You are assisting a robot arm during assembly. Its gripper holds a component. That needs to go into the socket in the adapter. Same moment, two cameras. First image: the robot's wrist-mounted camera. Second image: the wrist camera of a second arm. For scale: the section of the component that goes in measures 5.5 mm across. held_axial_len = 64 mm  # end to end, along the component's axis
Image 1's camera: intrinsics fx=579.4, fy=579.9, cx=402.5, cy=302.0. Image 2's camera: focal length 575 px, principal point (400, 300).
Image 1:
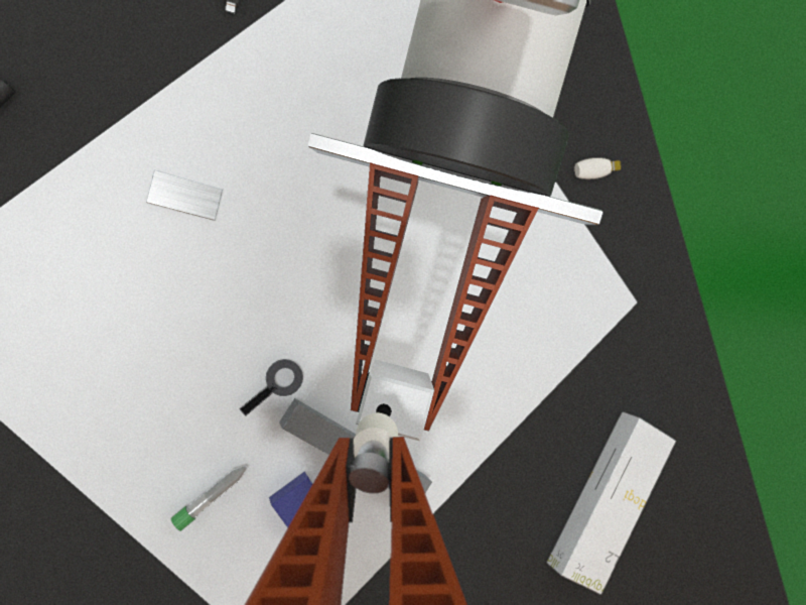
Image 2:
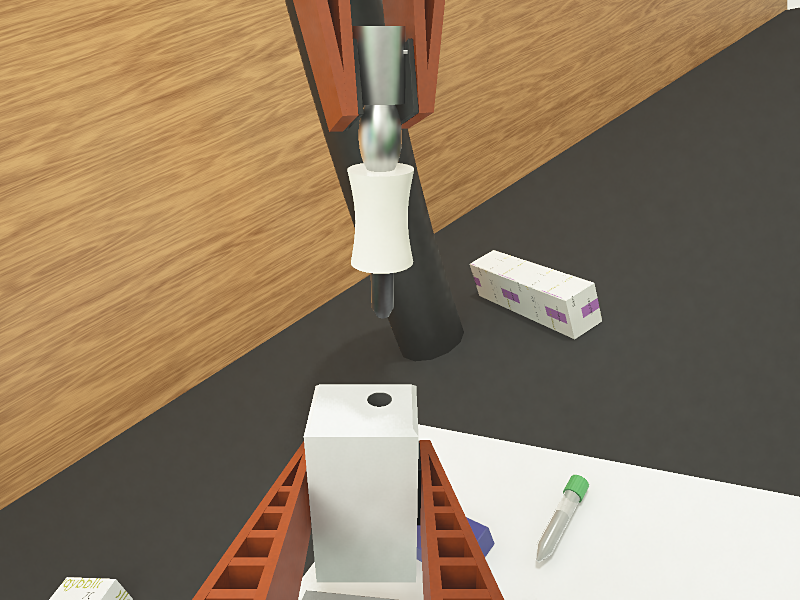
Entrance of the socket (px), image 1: (383, 411)
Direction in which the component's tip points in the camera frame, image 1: [0.00, -0.02, 1.00]
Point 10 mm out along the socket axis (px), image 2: (379, 366)
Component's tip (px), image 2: (382, 315)
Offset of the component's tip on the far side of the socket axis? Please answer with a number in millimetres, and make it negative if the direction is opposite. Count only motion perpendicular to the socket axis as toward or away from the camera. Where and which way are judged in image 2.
0.2
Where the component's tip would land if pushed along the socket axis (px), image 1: (380, 411)
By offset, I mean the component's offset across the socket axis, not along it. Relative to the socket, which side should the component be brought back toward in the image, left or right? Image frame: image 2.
Left
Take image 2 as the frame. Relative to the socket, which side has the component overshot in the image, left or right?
Right
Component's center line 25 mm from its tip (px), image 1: (375, 442)
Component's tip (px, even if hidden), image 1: (378, 424)
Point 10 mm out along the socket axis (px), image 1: (382, 416)
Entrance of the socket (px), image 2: (379, 399)
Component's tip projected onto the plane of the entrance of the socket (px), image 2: (384, 398)
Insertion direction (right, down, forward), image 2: [0.00, 0.91, 0.42]
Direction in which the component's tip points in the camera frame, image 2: [0.00, 0.91, 0.42]
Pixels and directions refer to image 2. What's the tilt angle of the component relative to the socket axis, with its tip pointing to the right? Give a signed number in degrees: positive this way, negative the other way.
0
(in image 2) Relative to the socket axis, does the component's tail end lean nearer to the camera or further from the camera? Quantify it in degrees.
0°
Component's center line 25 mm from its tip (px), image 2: (381, 216)
